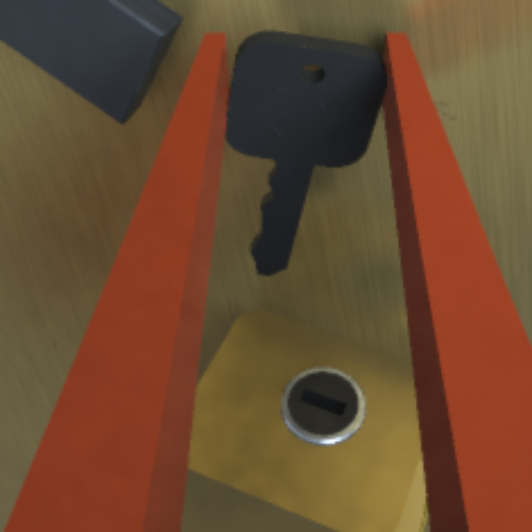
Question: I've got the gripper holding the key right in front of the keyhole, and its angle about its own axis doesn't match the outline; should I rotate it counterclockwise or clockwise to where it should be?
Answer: Rotate it 23° clockwise.
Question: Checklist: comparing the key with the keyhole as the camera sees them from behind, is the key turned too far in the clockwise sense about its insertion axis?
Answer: No
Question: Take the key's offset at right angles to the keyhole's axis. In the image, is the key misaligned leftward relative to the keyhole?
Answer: Yes
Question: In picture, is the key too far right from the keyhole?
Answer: No
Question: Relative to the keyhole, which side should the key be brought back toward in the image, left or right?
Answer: Right
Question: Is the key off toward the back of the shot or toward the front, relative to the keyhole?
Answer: Toward the back
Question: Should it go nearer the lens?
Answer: Yes
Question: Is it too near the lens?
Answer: No
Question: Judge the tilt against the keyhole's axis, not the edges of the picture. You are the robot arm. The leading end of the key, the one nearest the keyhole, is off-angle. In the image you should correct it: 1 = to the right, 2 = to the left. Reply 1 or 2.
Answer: 1
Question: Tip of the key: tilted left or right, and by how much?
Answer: Left by 10°
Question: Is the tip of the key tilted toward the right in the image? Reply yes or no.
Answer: no
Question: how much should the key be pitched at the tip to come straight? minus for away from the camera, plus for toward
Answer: +4°
